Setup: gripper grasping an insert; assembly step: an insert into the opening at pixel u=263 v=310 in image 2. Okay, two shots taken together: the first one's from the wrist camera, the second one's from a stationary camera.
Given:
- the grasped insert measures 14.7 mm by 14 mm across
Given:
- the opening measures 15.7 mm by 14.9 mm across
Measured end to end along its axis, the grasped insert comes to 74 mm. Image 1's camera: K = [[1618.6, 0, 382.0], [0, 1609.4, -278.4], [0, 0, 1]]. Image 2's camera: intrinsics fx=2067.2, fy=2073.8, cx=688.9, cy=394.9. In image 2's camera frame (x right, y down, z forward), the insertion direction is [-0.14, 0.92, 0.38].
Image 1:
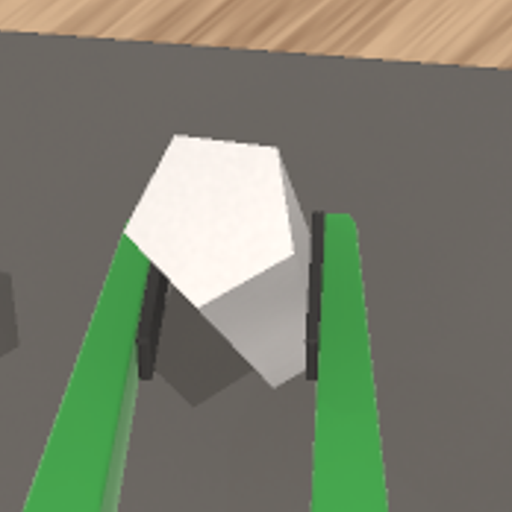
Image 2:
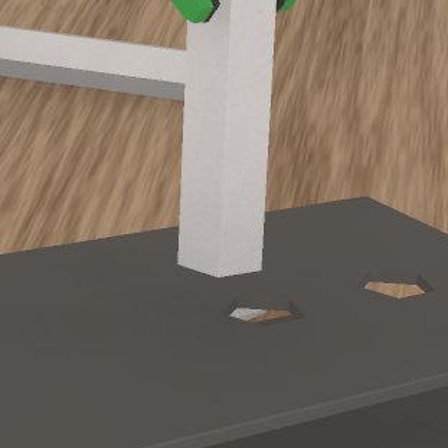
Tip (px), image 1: [283, 323]
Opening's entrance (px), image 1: [201, 341]
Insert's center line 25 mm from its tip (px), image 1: [265, 295]
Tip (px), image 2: [220, 262]
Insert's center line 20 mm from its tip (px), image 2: [225, 156]
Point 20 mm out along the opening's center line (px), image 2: [269, 208]
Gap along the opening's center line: 11.8 mm
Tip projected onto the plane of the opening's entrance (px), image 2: [217, 323]
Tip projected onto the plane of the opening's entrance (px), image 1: [290, 334]
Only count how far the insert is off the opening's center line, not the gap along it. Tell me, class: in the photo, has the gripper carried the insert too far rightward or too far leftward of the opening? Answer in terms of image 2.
It has carried it too far leftward.
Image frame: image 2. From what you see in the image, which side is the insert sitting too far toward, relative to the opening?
The left
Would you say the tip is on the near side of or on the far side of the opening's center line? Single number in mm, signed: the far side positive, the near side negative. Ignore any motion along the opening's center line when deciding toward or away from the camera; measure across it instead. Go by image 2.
-8.4
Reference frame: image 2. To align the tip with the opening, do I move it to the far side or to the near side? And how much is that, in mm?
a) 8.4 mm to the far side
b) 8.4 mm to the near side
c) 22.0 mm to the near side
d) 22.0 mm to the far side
a
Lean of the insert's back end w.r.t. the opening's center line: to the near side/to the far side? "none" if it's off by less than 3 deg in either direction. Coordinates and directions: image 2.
none
